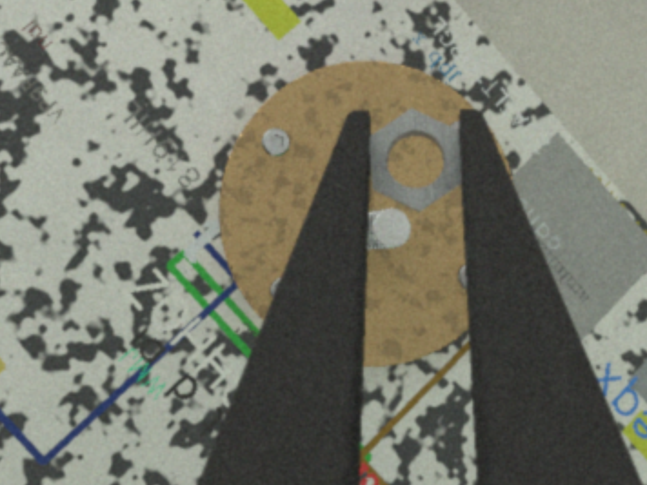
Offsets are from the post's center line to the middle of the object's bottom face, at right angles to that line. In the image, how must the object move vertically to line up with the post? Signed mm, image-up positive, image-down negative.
-8.1 mm
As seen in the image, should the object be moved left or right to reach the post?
Right
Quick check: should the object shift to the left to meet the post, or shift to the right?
It should shift to the right.
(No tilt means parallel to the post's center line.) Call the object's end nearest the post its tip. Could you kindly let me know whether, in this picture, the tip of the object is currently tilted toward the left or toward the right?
The tip is tilted toward the right.
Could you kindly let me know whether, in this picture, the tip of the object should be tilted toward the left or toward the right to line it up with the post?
The tip should be tilted toward the left.
